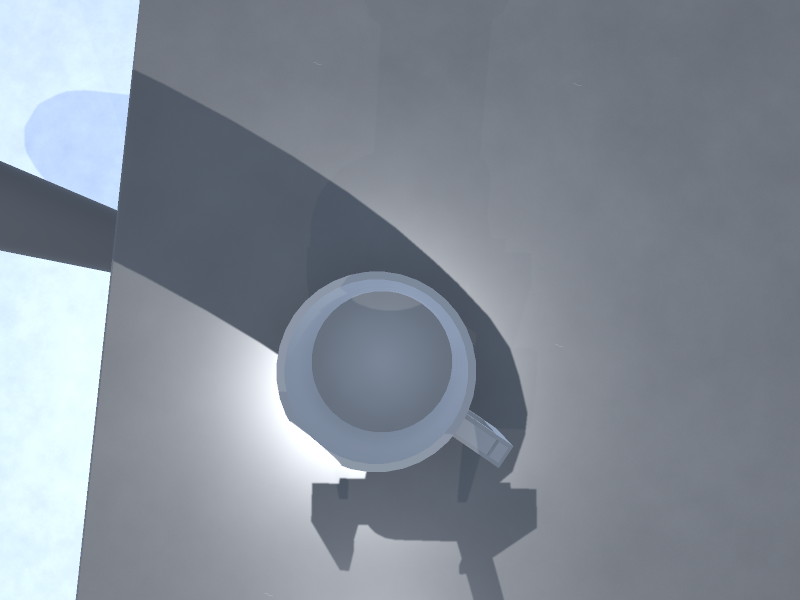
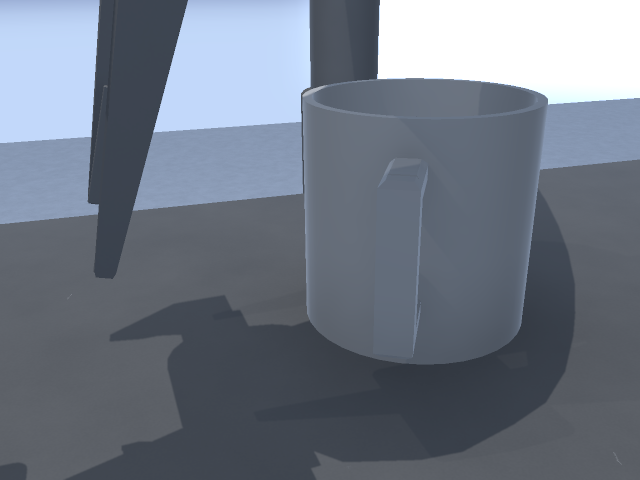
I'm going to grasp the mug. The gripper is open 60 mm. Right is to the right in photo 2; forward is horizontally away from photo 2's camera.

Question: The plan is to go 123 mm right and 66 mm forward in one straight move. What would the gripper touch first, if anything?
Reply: The mug
